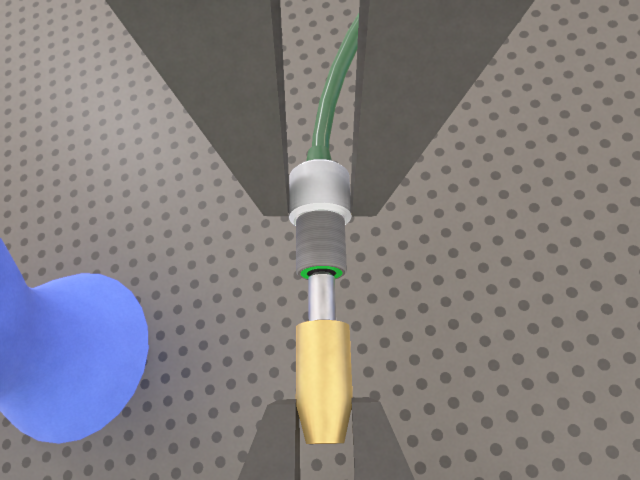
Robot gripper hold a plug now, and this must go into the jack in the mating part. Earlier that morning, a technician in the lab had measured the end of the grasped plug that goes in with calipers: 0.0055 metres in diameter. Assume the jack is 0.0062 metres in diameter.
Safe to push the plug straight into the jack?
Yes. It's lined up and straight, so slide it straight in.

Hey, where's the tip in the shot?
(321, 274)

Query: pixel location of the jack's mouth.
(321, 273)

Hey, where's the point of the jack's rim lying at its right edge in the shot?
(336, 273)

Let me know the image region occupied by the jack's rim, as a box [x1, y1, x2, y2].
[306, 268, 336, 278]

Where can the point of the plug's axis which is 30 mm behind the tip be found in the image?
(324, 429)

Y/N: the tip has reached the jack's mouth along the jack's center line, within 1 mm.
yes

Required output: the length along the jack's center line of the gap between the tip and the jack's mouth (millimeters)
0.3 mm

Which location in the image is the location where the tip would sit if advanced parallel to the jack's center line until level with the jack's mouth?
(321, 273)
